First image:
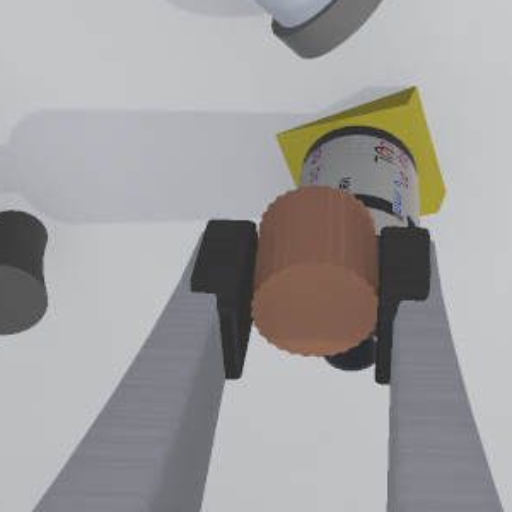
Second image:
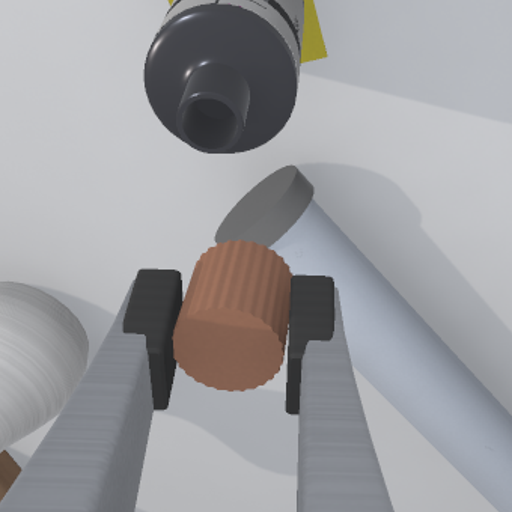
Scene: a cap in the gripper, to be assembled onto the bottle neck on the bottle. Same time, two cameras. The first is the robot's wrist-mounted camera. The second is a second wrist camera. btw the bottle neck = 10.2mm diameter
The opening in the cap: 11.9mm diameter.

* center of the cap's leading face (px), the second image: x=243, y=281
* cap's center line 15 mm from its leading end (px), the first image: x=316, y=300
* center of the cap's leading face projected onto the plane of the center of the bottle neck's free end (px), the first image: x=318, y=221
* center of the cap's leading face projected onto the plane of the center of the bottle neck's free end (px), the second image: x=245, y=272
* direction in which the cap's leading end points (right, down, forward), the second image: [0.06, -0.59, 0.80]
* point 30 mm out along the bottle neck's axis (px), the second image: x=177, y=237
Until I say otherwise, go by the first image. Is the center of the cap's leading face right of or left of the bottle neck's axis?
left
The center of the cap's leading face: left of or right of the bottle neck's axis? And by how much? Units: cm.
left, 0.66 cm
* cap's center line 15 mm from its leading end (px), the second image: x=229, y=341
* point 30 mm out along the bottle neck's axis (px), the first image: x=344, y=503
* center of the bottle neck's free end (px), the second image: x=209, y=124
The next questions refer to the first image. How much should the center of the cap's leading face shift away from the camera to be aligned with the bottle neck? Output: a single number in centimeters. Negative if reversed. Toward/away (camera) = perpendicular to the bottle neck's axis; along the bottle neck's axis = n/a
2.72
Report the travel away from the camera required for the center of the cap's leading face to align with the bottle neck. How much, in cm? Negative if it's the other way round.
2.72
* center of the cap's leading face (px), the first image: x=317, y=232
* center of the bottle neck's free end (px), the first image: x=351, y=351
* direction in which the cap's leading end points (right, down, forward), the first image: [-0.08, -0.60, 0.80]
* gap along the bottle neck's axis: 0.27 cm
